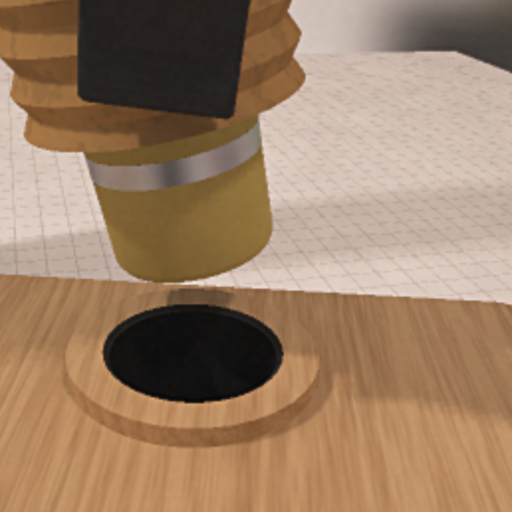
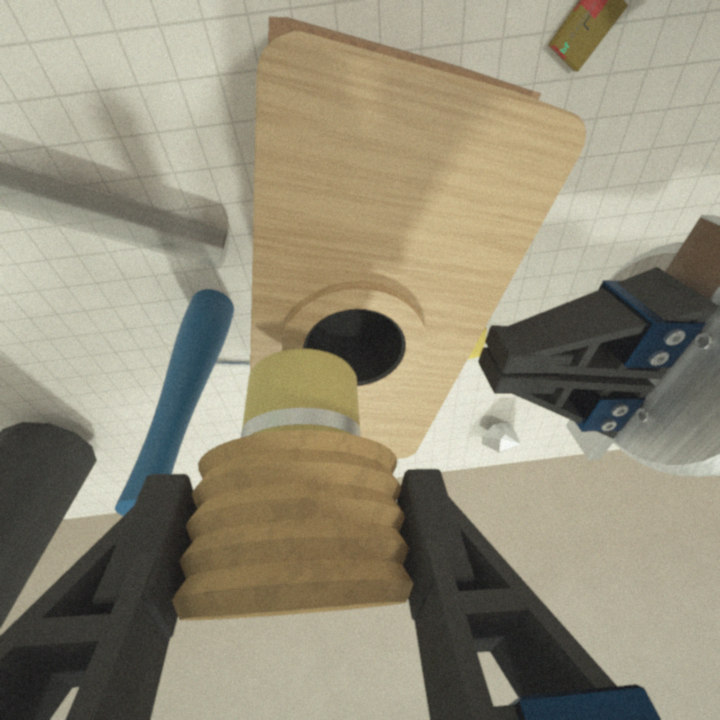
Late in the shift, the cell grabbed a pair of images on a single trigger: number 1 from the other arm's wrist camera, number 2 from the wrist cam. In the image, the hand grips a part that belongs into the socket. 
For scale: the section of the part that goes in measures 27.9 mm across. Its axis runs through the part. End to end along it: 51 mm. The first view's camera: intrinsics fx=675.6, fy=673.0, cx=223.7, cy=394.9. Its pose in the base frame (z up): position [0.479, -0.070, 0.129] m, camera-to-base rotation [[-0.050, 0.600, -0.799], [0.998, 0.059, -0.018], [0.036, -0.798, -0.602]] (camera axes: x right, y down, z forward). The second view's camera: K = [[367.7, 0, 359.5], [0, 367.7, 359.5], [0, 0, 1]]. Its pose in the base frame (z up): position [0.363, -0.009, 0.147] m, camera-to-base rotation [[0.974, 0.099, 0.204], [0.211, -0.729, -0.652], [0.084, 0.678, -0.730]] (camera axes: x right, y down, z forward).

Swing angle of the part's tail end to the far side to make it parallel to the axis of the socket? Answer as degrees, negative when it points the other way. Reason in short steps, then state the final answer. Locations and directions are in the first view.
If it were straight, the part would be seen about 66° from end-on
It's seen about 65° from end-on
Its tail end leans 66 - 65 = 1° to the near side, so its tip points to the far side
Answer: 1

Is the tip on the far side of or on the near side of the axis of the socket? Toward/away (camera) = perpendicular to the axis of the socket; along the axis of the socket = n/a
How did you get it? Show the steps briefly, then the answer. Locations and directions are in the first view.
The first view: tip at (195, 244), socket at (193, 348)
The second view: tip at (303, 379), socket at (355, 351)
Let g be the gap along the axis, d the offset away from the first view's camera, and s the offset to the right in the first view
s ≈ 0.1 mm
In the first view it looks 18.1 mm out along the axis: 0.84 g + 0.55 d = 18.1
In the second view it looks -14.3 mm across the axis (right is positive): -0.98 d + 0.21 s = -14.3
Solving: g = 12.0 mm, d = 14.6 mm
Answer: far side

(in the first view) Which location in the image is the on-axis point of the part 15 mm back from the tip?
(176, 160)

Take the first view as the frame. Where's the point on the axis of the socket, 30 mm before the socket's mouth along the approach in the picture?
(195, 170)

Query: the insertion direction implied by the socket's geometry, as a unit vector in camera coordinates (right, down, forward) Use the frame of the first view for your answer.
[-0.04, 0.80, 0.60]

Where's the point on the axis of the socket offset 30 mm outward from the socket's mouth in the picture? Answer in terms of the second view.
(364, 436)

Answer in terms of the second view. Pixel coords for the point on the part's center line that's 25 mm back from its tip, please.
(301, 473)

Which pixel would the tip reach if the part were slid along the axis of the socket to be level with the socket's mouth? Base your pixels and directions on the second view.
(304, 349)

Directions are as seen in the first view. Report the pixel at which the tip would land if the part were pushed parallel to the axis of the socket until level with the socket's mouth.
(194, 305)
